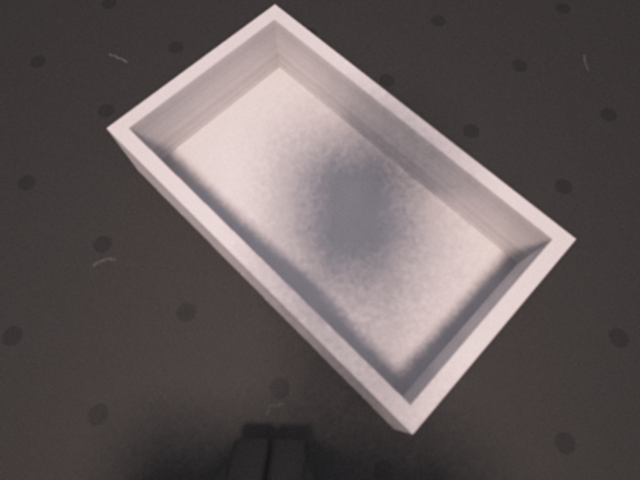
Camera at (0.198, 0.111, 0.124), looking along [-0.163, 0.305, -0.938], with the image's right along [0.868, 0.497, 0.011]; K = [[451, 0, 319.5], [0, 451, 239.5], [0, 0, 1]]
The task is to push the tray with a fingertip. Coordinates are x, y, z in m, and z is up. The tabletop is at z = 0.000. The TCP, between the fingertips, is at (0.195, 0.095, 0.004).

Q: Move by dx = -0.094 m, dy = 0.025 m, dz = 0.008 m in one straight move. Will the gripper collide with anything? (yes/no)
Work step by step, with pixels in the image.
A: Path of the gripper's tip: (271, 461) to (23, 188)
Height above the table: 0.004 m to 0.012 m
Nothing is in the way.
Answer: no
